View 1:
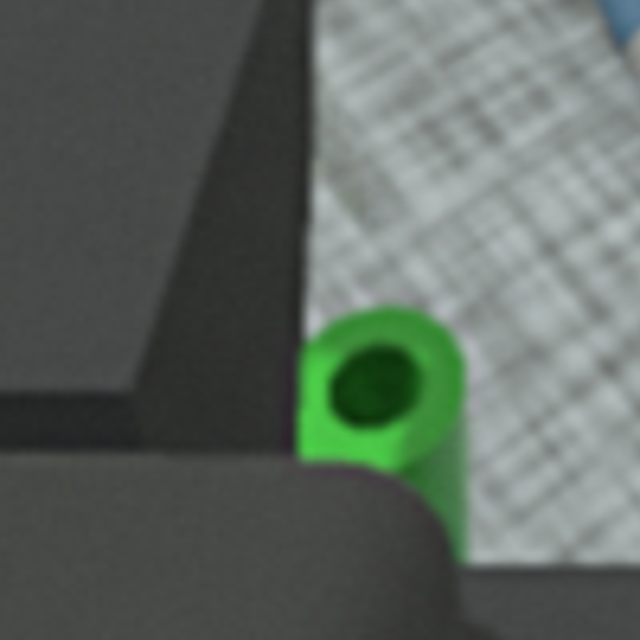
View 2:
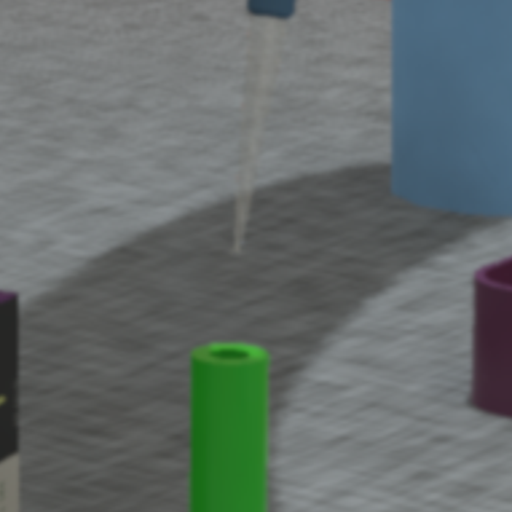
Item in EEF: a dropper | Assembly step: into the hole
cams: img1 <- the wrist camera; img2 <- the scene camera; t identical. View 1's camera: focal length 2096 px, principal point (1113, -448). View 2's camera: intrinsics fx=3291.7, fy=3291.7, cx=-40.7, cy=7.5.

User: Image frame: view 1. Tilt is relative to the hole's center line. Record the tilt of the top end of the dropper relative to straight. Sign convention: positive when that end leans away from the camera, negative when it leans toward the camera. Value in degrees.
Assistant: -6°

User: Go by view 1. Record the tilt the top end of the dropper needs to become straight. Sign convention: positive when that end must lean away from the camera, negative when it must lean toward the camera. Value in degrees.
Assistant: 6°

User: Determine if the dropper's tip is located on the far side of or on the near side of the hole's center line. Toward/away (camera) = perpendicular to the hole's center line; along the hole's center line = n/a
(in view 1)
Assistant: far side
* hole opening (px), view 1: (375, 387)
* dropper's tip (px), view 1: (367, 222)
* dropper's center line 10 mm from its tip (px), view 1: (331, 157)
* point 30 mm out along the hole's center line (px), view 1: (359, 151)
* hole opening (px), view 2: (229, 353)
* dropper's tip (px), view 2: (236, 252)
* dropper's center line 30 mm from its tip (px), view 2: (261, 73)
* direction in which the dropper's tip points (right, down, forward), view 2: [-0.14, 0.99, -0.01]
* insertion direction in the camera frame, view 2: [0.00, 0.99, 0.16]
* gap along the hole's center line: 18 mm
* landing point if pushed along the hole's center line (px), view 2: (234, 357)
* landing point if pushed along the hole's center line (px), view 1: (376, 356)

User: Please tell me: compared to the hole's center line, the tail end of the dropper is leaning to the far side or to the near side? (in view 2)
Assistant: far side

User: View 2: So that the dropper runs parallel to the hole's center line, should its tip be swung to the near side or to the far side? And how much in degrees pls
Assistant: far side, 10 degrees

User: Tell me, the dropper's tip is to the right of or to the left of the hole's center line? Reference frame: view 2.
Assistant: right
